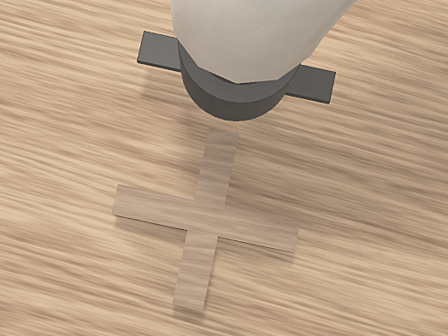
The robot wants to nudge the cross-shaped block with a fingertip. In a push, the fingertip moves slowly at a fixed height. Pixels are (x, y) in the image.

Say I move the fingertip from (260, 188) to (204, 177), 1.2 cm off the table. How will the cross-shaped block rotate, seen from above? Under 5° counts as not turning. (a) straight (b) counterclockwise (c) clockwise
b
